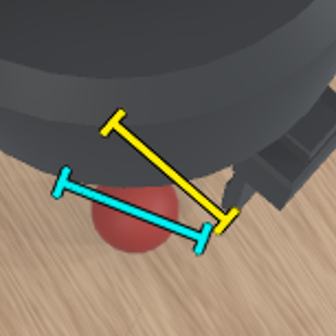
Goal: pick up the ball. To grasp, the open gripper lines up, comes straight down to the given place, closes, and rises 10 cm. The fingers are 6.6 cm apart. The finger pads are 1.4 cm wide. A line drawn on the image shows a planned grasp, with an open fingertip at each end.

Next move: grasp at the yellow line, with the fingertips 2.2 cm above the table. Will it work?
No.
